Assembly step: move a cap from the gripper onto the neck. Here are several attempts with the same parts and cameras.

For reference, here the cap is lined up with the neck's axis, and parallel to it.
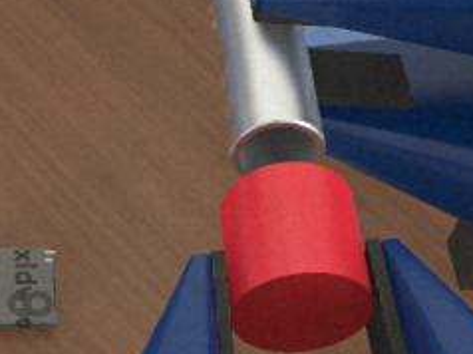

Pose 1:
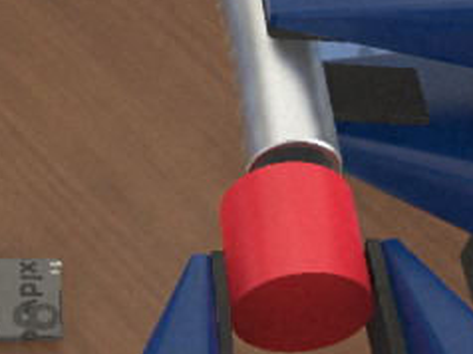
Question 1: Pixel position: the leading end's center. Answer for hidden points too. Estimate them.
[285, 205]
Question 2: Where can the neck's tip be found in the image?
[293, 174]
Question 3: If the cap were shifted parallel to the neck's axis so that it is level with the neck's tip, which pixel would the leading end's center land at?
[281, 177]
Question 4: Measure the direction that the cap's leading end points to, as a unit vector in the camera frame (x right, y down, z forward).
[-0.07, -0.81, 0.59]

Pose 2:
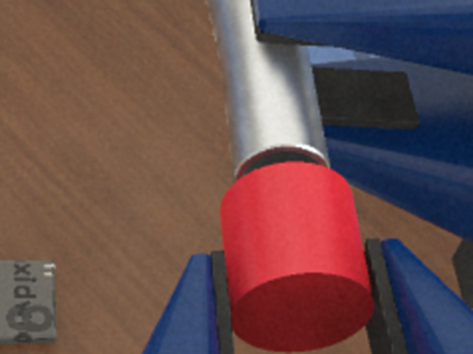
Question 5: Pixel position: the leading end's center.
[285, 205]
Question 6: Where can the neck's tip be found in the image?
[282, 178]
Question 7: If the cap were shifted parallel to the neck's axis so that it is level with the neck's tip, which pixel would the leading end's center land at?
[282, 179]
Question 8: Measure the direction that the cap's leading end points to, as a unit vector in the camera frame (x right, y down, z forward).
[-0.06, -0.81, 0.58]

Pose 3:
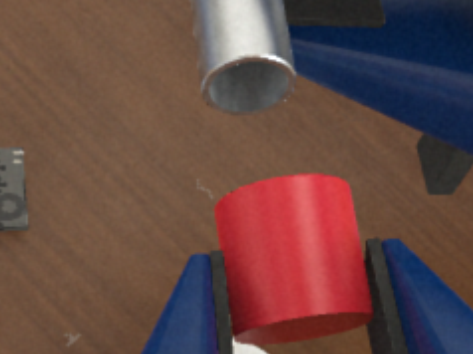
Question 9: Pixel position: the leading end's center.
[281, 197]
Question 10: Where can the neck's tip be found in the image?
[249, 87]
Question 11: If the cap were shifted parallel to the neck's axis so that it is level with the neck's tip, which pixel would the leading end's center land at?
[263, 86]
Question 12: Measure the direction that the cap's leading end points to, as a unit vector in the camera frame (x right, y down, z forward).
[-0.14, -0.96, 0.23]

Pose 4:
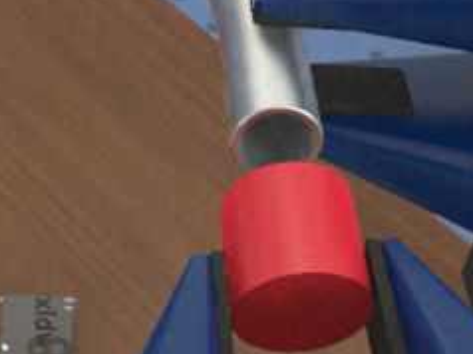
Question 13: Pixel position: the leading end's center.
[285, 205]
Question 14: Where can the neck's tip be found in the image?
[276, 144]
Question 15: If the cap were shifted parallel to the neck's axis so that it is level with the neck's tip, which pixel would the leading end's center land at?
[277, 145]
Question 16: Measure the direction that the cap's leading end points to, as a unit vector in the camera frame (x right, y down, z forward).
[-0.07, -0.81, 0.59]

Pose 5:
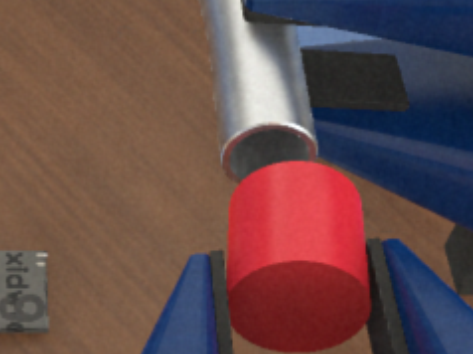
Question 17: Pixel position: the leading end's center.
[294, 209]
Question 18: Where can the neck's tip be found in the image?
[269, 158]
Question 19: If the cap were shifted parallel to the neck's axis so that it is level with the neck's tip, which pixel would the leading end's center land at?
[289, 173]
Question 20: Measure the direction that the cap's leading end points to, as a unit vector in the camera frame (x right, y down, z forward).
[0.04, -0.75, 0.66]

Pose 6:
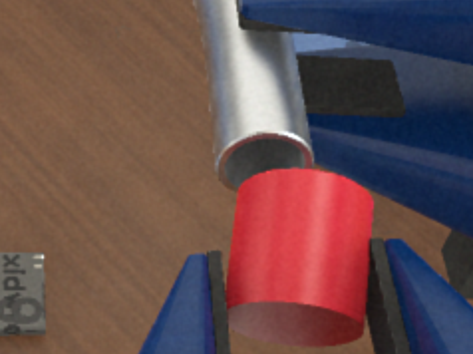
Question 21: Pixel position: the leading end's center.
[305, 198]
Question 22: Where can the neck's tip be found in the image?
[264, 166]
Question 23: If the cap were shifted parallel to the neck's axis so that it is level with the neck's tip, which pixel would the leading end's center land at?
[299, 161]
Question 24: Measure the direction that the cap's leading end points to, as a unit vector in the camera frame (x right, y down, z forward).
[0.13, -0.93, 0.34]
